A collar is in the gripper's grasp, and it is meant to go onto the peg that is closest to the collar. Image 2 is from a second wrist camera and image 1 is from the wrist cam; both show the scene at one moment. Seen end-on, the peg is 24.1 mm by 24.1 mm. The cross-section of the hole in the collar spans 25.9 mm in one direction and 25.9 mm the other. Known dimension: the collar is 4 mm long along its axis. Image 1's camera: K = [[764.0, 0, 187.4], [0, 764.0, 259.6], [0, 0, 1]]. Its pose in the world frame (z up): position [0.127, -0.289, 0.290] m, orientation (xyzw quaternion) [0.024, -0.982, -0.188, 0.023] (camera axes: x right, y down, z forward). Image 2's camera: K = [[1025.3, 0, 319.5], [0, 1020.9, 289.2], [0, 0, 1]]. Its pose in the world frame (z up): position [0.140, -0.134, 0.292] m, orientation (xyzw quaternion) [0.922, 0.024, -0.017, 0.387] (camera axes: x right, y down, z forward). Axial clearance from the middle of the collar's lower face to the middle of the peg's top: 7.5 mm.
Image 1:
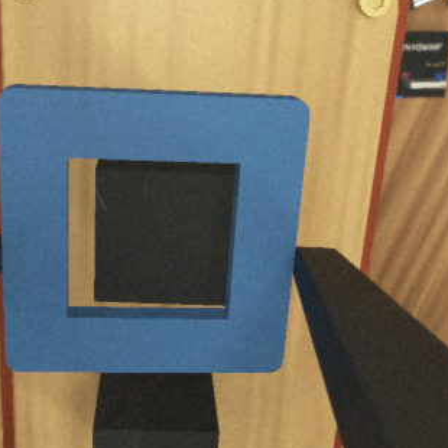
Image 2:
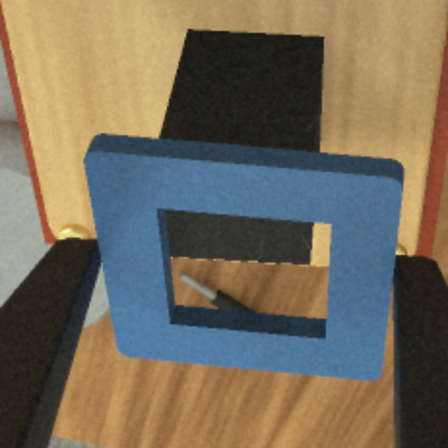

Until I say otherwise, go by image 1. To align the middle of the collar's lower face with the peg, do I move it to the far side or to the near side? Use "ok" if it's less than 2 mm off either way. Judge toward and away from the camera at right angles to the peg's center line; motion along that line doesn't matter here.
Far side
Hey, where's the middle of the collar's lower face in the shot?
(150, 233)
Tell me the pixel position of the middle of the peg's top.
(165, 240)
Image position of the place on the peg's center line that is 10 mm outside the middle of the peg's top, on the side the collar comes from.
(165, 261)
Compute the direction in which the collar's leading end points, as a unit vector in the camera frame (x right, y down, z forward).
[-0.09, -0.36, 0.93]
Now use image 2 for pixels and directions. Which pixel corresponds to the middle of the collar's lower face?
(249, 257)
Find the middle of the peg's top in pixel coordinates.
(237, 207)
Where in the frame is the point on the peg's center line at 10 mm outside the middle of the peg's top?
(230, 249)
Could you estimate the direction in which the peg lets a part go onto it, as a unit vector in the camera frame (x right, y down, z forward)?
[0.05, -0.71, 0.70]
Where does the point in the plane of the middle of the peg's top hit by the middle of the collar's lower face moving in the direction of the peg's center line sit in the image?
(254, 226)
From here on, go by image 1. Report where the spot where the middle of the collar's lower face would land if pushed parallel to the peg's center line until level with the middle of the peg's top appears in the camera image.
(150, 218)
